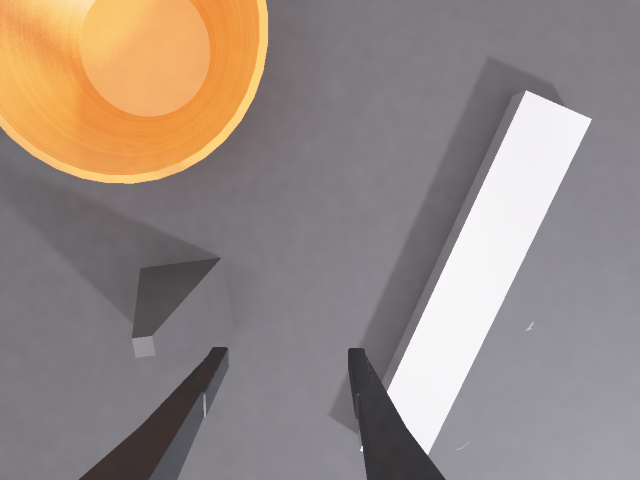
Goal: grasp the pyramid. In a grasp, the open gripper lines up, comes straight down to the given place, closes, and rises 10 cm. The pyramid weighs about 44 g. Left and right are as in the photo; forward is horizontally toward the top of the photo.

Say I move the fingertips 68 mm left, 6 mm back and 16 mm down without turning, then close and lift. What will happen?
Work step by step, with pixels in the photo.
Open fingertips: (63, 355) and (170, 355)
Their height above the table: 67 mm
Way in: clear.
Between the pads: nothing. They close 6 mm short of it.
Answer: The fingers miss it, and close on air.
